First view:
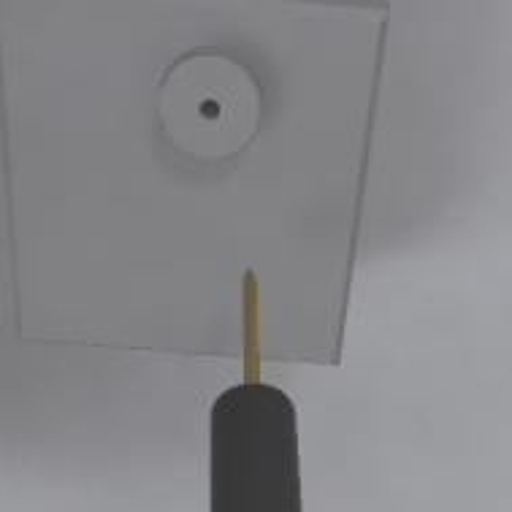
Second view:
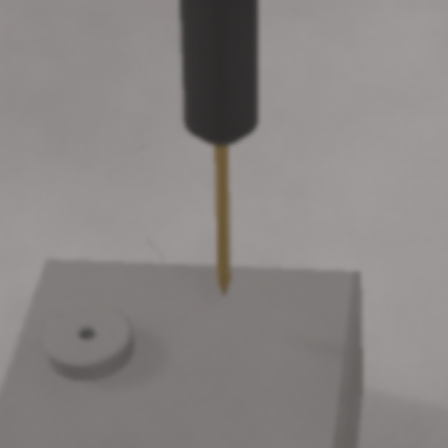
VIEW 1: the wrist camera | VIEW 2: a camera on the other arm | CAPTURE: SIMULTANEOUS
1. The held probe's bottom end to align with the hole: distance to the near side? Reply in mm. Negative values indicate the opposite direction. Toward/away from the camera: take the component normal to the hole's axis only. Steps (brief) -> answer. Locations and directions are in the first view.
The first view: tip at [248, 268], hole at [210, 111]
The second view: tip at [224, 295], hole at [87, 332]
Let g be the gap along the axis, d the offset away from the first view's camera, and s the offset to the right in the first view
s ≈ 6.6 mm
In the first view it looks 17.7 mm out along the axis: 0.41 g + 0.91 d - 0.04 s = 17.7
In the second view it looks 1.5 mm out along the axis: 0.73 g - 0.24 d + 0.64 s = 1.5
Solving: g = 2.4 mm, d = 18.7 mm
Answer: +18.7
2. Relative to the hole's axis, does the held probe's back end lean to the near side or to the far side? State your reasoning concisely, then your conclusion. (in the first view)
If it were straight, the held probe would be seen about 30° from end-on
It's seen about 33° from end-on
Its back end leans 33 - 30 = 3° to the far side, so its tip points to the near side
Answer: Far side
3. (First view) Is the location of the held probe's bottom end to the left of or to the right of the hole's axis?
Right
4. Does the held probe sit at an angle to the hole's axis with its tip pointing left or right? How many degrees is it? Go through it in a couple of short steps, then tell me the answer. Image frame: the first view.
Tip at [248, 268]
30 mm back along its center line: [253, 420]
If it were straight, that would be at [239, 408]
The difference has a component of 14.9 px right
At about 8.84 px/mm, that's 14.9 / 8.84 = 1.7 mm
Its back end leans asin(1.7 / 30) = 3° that way, so its tip points left
Answer: 3° left
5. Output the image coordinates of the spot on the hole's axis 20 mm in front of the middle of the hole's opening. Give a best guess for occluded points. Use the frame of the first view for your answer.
[199, 192]
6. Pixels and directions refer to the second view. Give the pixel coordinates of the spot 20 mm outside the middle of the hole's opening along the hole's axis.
[68, 223]
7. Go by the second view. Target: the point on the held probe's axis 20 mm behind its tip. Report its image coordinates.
[222, 180]
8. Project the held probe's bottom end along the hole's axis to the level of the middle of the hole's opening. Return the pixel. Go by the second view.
[225, 308]
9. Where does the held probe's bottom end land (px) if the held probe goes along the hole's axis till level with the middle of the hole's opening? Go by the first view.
[249, 258]
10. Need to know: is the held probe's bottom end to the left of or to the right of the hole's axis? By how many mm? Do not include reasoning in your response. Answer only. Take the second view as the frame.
19.7 mm right
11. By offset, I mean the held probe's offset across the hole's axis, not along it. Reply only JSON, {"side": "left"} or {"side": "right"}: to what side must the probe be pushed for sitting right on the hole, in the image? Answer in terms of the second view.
{"side": "left"}
